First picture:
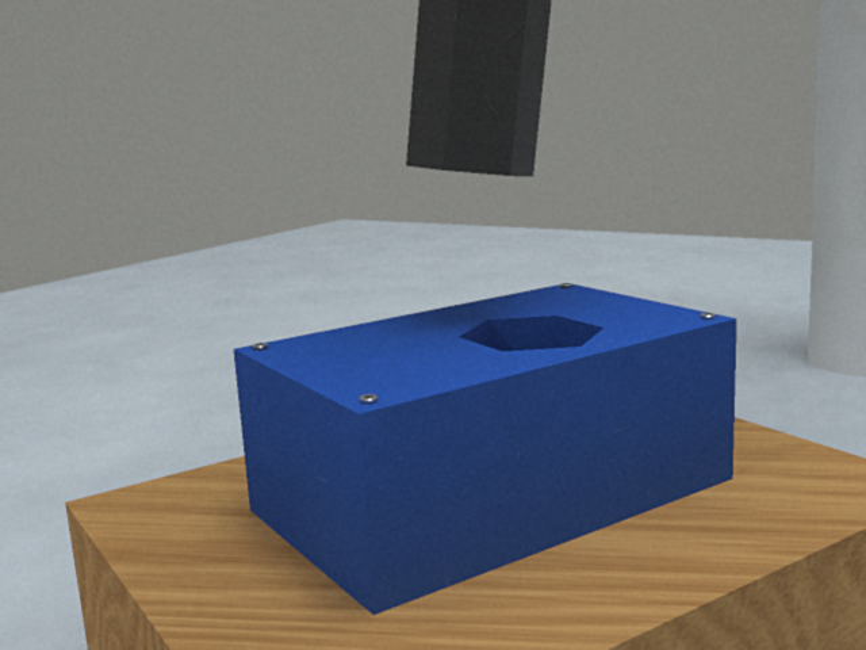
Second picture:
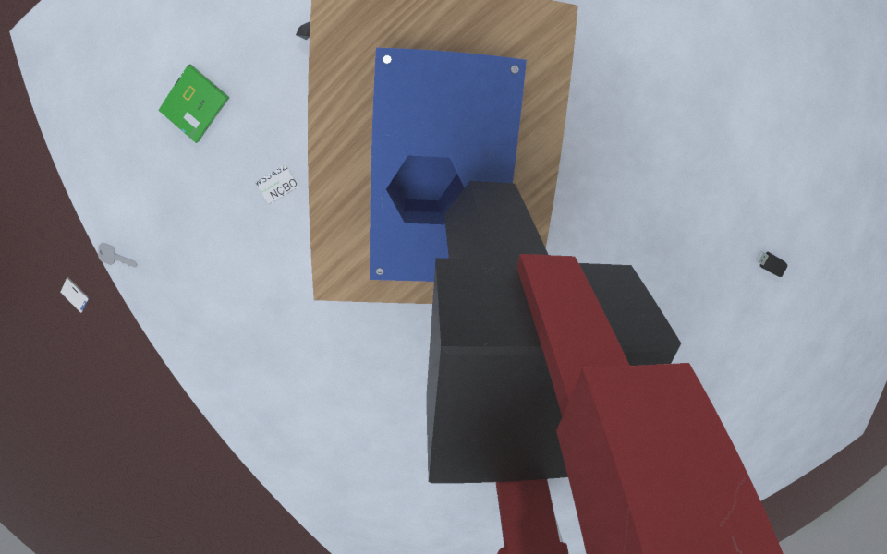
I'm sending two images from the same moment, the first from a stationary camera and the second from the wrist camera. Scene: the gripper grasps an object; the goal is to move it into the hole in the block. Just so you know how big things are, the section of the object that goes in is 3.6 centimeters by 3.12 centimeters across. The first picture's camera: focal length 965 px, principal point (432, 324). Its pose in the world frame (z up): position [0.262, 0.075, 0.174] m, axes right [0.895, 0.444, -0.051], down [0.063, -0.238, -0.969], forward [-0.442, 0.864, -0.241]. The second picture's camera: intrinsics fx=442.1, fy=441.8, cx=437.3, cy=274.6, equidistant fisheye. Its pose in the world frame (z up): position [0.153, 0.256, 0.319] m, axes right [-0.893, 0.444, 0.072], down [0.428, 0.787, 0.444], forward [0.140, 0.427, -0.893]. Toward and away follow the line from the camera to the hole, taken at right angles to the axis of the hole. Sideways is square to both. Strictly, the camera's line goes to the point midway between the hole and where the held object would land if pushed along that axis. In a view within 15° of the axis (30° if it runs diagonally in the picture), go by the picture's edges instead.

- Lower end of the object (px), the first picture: (470, 171)
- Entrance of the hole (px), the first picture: (531, 332)
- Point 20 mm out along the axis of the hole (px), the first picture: (529, 259)
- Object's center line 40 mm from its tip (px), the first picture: (483, 22)
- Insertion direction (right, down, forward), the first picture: [0.05, 0.97, 0.24]
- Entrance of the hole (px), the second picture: (426, 190)
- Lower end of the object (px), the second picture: (488, 217)
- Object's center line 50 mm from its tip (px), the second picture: (508, 290)
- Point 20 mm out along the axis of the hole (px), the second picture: (428, 202)
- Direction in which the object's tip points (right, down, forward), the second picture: [-0.04, -0.57, 0.82]
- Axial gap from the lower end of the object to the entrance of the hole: 42.6 mm
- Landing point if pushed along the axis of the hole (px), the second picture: (472, 189)
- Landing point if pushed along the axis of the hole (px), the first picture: (476, 319)

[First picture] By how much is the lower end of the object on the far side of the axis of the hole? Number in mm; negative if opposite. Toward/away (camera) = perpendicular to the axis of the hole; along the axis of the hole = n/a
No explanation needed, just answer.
17.2

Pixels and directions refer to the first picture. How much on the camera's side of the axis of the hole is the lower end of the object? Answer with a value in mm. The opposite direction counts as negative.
-17.2

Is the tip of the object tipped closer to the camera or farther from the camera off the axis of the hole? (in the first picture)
Closer

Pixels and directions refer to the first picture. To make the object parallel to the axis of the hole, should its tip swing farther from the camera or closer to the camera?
Farther

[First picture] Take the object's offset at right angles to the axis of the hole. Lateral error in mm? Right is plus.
-15.3 mm

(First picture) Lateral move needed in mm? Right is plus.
15.3 mm

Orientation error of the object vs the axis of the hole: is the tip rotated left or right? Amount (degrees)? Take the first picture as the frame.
Left, 7.6°

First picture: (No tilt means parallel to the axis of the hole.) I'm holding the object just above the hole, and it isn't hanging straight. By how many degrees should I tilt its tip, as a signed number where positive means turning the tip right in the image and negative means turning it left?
7.6°

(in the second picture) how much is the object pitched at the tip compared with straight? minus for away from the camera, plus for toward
+7.0°

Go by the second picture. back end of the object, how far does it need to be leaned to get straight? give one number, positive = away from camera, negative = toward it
-7.0°
